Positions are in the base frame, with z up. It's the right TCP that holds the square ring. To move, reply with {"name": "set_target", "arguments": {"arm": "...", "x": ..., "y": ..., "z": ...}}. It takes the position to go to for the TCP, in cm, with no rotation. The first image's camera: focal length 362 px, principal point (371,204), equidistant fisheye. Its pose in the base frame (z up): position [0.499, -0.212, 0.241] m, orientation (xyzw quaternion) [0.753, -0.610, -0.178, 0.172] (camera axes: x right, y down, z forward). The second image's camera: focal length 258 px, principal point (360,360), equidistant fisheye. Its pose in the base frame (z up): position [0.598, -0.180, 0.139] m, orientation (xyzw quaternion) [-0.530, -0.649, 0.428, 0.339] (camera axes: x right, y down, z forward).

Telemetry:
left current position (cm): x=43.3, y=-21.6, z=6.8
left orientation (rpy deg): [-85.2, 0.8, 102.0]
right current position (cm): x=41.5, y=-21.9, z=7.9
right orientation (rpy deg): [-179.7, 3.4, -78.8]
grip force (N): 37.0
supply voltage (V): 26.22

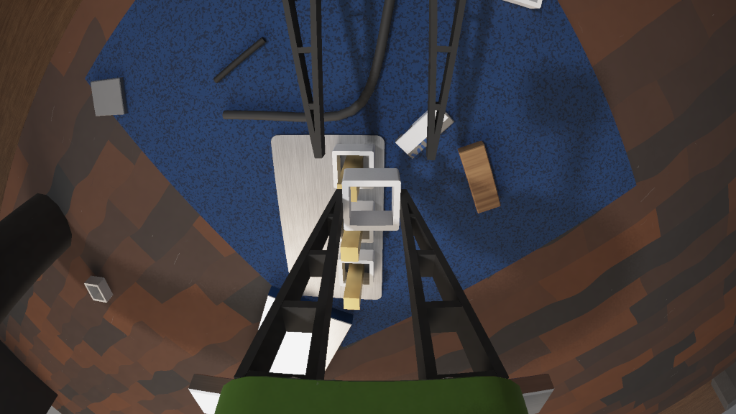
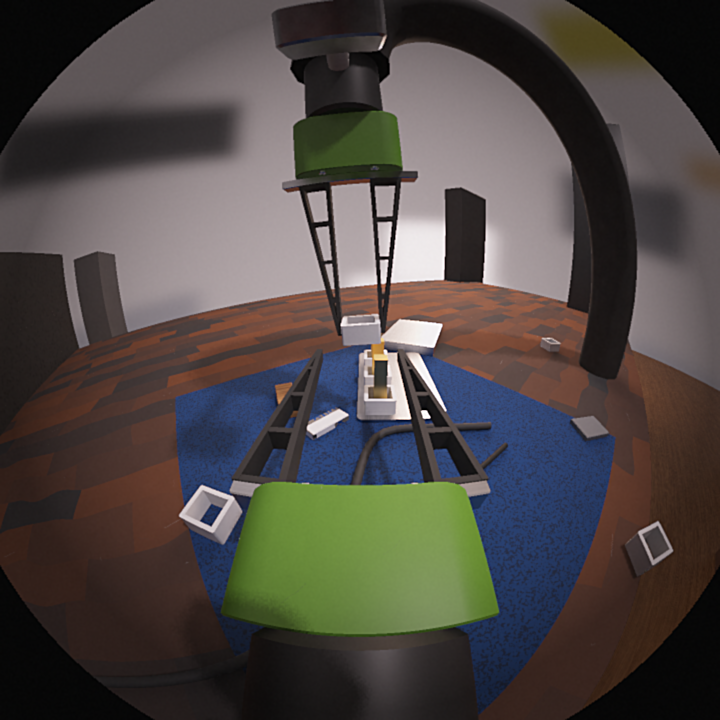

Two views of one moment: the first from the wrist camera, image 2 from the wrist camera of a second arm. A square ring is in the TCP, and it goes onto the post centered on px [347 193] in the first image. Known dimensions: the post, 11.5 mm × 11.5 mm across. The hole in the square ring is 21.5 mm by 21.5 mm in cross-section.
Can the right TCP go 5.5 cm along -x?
{"name": "set_target", "arguments": {"arm": "right", "x": 36.0, "y": -21.9, "z": 7.9}}

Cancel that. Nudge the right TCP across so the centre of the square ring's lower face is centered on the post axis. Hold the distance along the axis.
{"name": "set_target", "arguments": {"arm": "right", "x": 40.1, "y": -20.6, "z": 7.9}}
